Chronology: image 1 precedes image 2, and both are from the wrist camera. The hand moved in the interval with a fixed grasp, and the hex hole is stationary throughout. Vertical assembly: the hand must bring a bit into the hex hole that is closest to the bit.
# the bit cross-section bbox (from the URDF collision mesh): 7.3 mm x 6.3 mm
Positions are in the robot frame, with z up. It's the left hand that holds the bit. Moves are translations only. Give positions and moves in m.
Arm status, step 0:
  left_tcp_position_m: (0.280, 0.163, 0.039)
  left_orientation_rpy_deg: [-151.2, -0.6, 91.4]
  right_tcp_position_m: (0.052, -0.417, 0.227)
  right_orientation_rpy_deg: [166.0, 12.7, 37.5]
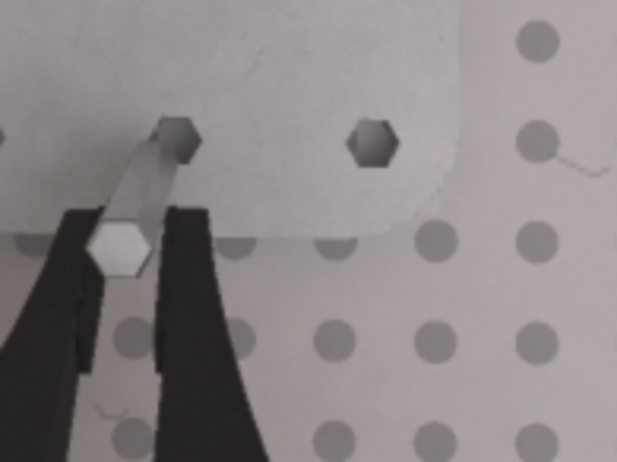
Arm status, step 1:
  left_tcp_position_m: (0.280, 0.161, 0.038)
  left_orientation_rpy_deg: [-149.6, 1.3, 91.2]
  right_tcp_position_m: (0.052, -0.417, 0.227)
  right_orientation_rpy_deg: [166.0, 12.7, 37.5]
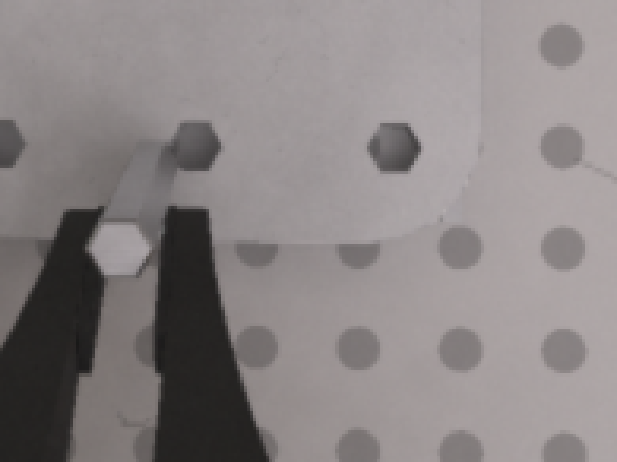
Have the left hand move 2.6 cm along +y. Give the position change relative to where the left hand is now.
(0.000, 0.026, 0.000)
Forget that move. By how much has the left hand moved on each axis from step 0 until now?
(0.000, -0.002, -0.001)
